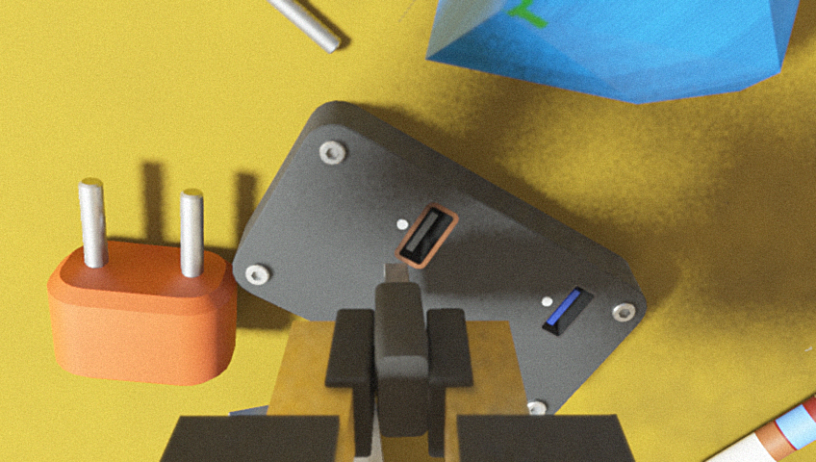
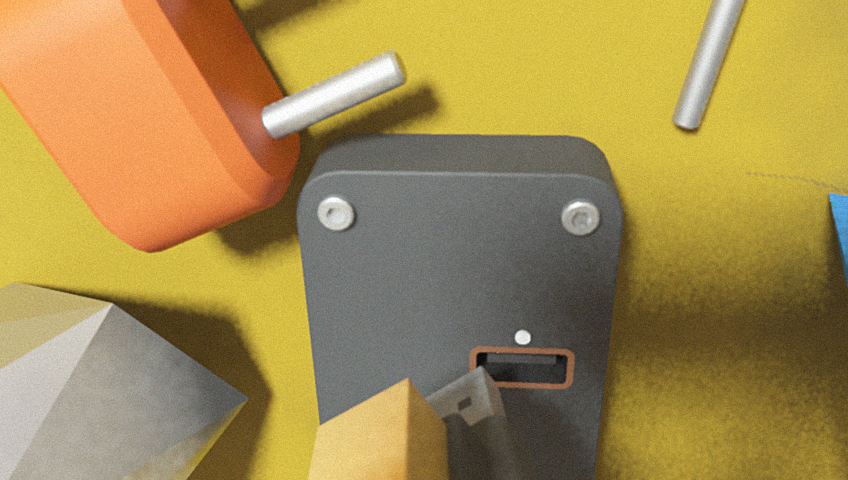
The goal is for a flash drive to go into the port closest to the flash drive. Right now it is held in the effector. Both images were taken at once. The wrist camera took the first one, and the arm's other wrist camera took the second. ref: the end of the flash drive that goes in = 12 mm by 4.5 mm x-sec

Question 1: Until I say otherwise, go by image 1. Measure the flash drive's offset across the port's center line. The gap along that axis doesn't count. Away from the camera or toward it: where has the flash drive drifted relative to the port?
Away from it
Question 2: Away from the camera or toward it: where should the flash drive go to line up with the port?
Toward it
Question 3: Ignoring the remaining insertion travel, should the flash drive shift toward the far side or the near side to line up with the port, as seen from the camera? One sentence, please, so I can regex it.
It should shift toward the near side.
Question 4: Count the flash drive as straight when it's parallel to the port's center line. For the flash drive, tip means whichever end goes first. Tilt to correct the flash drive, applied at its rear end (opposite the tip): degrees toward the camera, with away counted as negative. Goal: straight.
-9°
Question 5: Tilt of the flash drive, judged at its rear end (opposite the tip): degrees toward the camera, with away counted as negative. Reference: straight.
9°
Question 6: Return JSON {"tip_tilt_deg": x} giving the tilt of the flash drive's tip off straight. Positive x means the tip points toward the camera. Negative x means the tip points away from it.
{"tip_tilt_deg": -9}
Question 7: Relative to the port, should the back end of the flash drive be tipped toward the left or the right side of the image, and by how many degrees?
Toward the left side, 2 degrees
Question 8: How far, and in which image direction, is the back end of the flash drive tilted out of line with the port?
2° to the right
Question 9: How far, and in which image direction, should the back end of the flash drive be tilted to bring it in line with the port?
2° to the left
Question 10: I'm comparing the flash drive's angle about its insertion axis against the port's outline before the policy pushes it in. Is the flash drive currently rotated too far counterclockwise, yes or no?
Yes.
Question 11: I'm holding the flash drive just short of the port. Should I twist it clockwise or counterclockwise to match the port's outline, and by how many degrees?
Clockwise, 32 degrees.
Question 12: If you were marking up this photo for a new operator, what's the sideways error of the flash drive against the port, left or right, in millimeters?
Left, 6 mm
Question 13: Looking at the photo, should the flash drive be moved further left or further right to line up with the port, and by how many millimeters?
Further right, 6 mm
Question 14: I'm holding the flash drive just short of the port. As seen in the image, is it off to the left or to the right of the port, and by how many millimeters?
To the left, 6 mm
